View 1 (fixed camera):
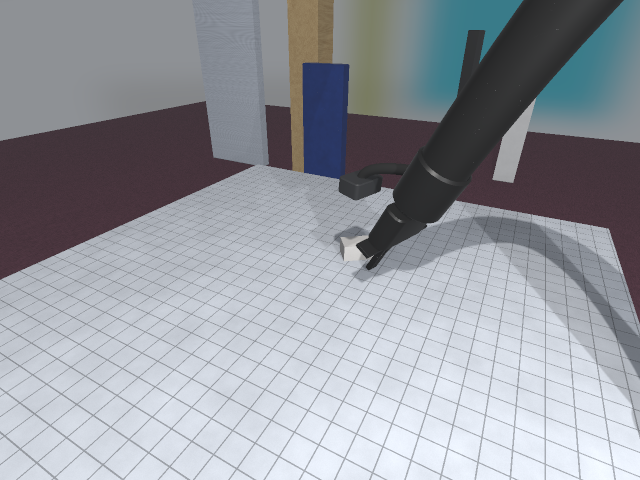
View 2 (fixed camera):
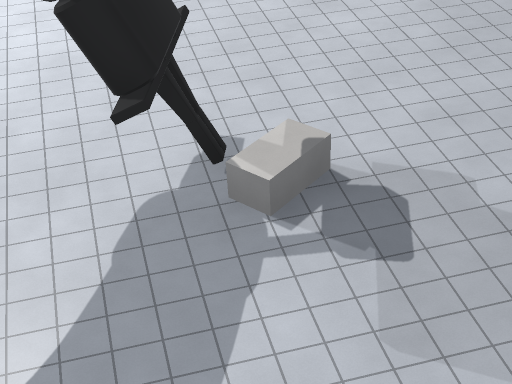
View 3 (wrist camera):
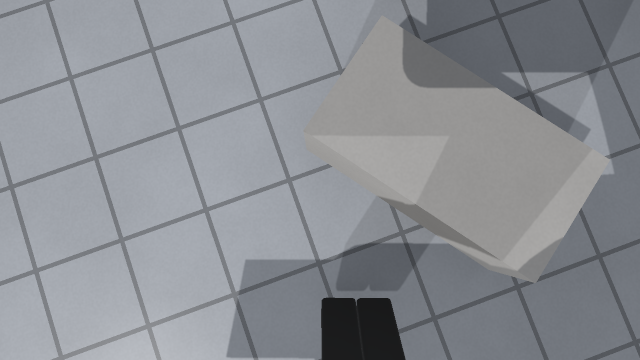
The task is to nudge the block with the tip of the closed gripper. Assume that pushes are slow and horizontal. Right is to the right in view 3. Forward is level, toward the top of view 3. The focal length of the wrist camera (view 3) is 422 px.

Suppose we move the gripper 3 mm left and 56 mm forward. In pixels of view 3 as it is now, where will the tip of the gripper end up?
[344, 104]

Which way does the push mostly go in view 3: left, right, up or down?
up

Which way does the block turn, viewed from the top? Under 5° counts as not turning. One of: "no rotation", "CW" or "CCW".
CW
